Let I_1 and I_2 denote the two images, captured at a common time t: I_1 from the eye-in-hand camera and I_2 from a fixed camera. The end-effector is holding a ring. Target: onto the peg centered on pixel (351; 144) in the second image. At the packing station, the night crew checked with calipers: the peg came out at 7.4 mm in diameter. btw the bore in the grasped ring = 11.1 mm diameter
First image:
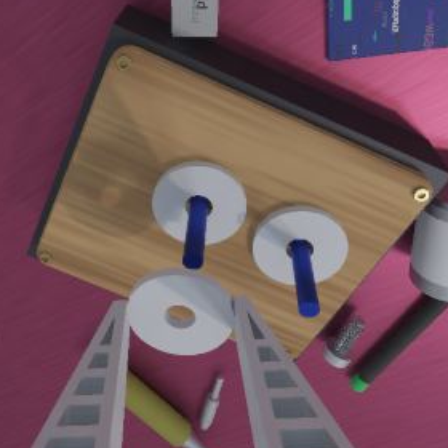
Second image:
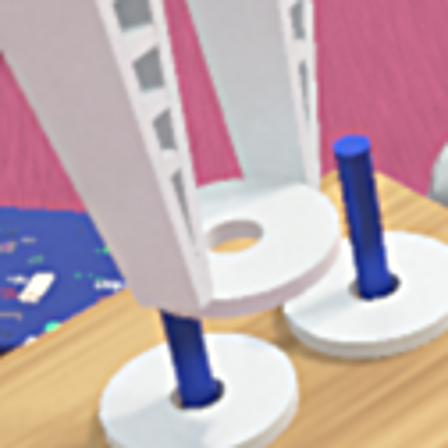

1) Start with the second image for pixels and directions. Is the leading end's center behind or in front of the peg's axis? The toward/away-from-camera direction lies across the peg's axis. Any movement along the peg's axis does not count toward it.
In front
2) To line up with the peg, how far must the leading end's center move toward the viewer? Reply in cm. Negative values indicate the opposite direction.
-3.8
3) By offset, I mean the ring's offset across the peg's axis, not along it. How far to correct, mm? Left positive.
-24 mm
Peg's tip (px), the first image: (309, 309)
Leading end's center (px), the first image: (181, 308)
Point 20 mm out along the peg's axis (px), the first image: (316, 354)
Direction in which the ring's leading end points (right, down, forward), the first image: [0.13, -0.49, 0.86]
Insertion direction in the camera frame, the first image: [0.13, -0.49, 0.86]
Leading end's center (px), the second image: (237, 256)
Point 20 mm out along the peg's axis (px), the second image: (337, 55)
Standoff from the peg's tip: 0.4 cm
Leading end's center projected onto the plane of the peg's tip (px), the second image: (241, 275)
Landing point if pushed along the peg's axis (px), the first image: (182, 300)
